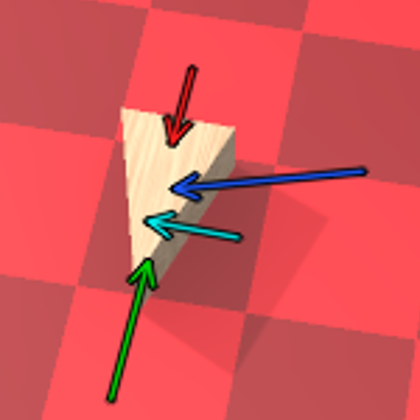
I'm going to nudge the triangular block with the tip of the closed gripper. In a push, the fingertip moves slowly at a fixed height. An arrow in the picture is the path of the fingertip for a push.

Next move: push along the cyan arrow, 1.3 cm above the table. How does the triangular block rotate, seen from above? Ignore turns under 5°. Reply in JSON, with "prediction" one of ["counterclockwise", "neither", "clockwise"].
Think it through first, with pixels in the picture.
The push goes from [238, 237] to [149, 221].
In the picture, it goes mostly left.
The center of mass is at [165, 188].
The push's line passes below the center of mass.
Pushing left, below the center of mass, turns it clockwise.
Answer: {"prediction": "clockwise"}
